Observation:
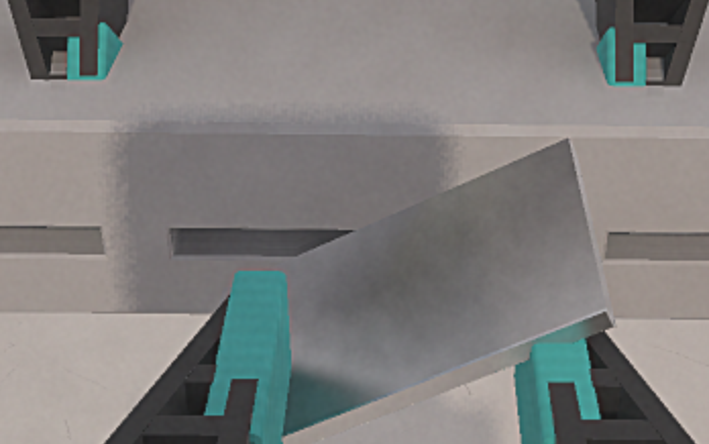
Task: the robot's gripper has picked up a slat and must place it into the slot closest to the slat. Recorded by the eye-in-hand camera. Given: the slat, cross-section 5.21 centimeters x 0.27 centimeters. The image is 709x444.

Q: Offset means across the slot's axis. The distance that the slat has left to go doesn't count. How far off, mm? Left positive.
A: -5 mm
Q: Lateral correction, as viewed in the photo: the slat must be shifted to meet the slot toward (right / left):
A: Left
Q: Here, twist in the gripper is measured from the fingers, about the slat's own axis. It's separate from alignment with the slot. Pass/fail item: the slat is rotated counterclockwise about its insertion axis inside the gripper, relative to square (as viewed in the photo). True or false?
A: True
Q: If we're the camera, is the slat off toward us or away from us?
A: toward us
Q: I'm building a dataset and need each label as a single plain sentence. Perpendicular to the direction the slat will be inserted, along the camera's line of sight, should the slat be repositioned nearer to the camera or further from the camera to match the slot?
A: It should be repositioned further from the camera.
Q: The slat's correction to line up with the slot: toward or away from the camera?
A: Away
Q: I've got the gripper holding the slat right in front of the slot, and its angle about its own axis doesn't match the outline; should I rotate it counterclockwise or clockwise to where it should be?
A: Rotate it 28° clockwise.
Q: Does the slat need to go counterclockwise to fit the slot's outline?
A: No
